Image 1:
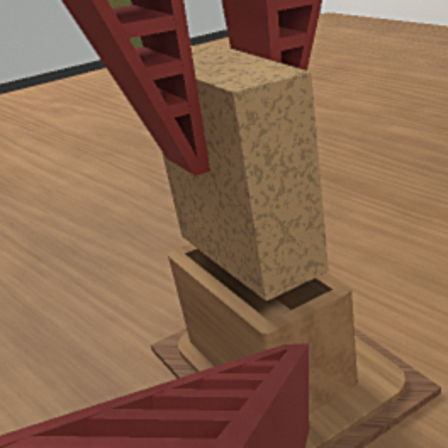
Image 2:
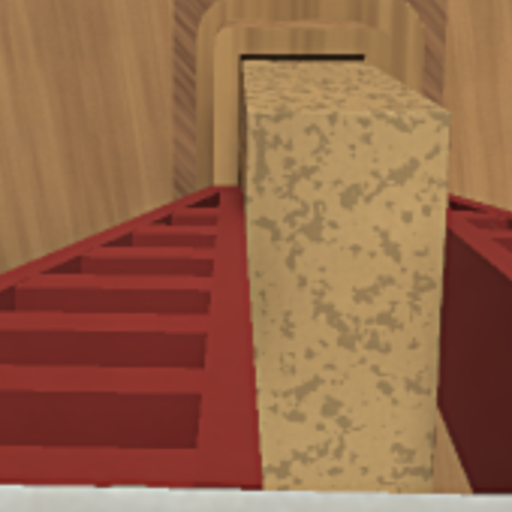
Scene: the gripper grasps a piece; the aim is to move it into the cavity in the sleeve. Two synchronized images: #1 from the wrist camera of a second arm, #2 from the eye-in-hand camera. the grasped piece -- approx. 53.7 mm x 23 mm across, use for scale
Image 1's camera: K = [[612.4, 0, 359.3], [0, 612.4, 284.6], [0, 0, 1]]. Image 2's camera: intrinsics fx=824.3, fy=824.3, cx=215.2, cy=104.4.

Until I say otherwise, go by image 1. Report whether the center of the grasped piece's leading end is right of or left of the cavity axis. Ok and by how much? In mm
0 mm
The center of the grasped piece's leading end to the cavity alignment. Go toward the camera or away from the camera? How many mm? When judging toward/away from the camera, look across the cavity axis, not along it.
0 mm
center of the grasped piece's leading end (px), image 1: (251, 253)
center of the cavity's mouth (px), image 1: (254, 270)
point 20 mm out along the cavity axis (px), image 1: (245, 217)
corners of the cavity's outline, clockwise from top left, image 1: (184, 253), (242, 230), (333, 289), (269, 321)
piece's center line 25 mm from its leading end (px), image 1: (239, 183)
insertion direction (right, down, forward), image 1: [0.05, 0.83, 0.56]
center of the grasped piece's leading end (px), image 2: (300, 202)
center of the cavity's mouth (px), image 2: (299, 192)
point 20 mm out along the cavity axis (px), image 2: (308, 221)
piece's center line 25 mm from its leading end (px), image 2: (313, 243)
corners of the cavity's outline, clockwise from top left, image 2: (239, 53), (365, 54), (355, 325), (236, 323)
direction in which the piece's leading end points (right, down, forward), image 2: [0.02, -0.15, 0.99]
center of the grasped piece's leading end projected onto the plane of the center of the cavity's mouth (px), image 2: (297, 193)
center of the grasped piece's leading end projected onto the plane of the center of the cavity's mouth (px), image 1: (254, 271)
